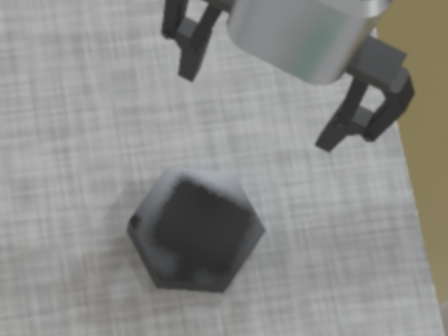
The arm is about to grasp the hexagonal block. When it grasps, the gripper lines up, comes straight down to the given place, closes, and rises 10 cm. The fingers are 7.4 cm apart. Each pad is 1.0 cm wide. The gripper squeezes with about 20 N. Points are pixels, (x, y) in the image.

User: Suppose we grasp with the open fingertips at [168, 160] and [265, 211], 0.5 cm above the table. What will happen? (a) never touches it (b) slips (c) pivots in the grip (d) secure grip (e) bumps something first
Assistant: b
